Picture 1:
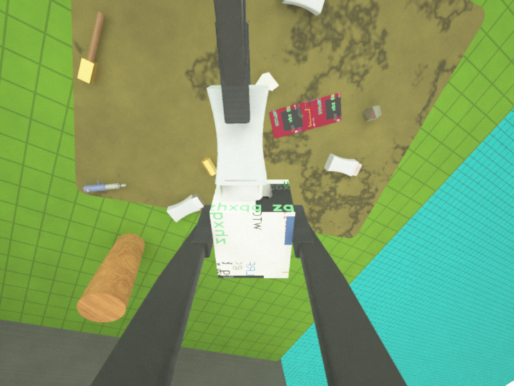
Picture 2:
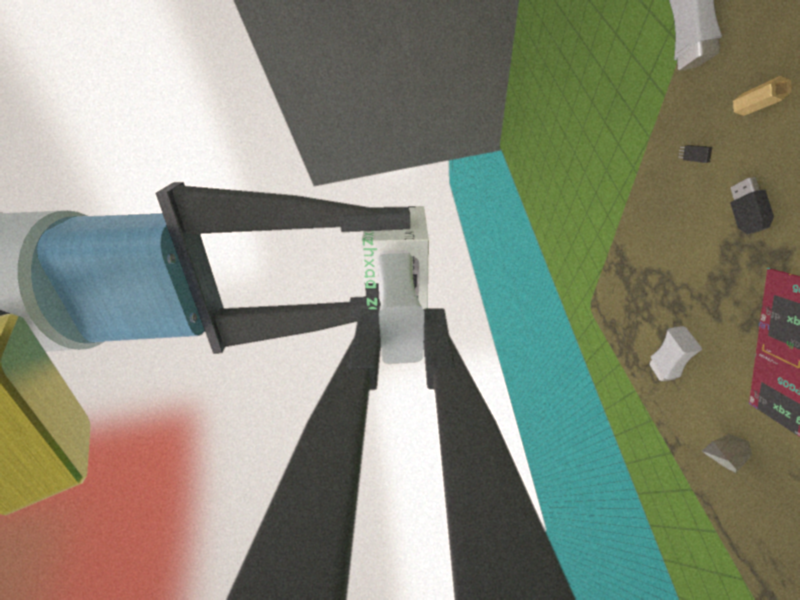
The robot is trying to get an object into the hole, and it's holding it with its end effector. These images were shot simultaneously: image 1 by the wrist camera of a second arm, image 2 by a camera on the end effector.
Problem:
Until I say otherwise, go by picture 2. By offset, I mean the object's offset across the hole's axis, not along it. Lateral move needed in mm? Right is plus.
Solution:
4.2 mm
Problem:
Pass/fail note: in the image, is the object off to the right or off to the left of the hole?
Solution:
Off to the left
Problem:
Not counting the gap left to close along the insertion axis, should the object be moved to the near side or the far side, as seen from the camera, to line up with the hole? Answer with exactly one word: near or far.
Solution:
far
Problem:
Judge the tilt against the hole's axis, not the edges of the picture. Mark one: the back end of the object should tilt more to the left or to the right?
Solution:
left
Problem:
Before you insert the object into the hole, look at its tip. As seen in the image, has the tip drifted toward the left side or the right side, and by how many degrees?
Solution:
The left side, 4.2 degrees
